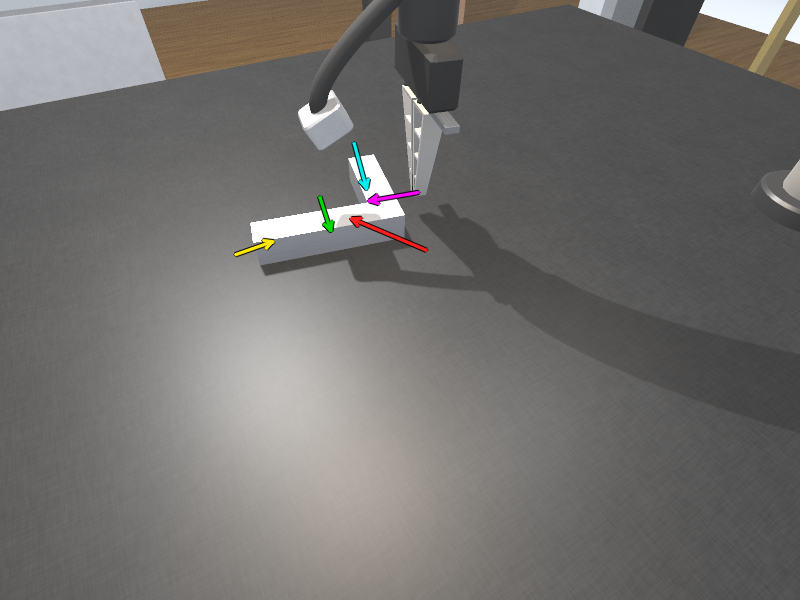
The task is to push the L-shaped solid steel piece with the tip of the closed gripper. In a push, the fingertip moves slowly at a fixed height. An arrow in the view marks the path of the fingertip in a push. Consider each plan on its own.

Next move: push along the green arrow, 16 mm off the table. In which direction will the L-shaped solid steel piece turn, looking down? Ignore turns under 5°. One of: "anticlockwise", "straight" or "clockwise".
anticlockwise

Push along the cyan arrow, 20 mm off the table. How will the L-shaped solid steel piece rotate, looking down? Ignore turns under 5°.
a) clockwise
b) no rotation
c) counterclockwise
a
